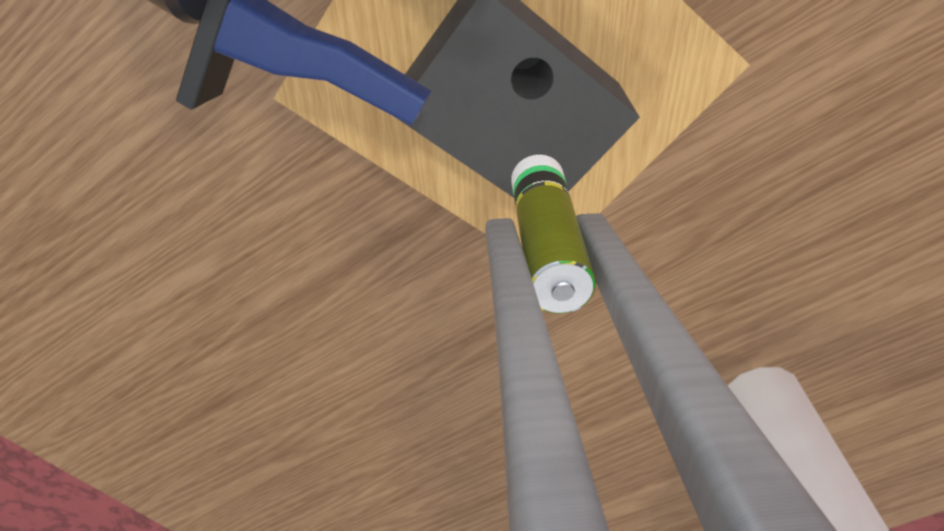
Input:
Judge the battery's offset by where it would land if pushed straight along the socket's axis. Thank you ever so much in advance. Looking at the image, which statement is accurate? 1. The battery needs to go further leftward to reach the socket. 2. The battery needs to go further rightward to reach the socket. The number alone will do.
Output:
2
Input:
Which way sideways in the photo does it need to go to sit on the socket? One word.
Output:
right
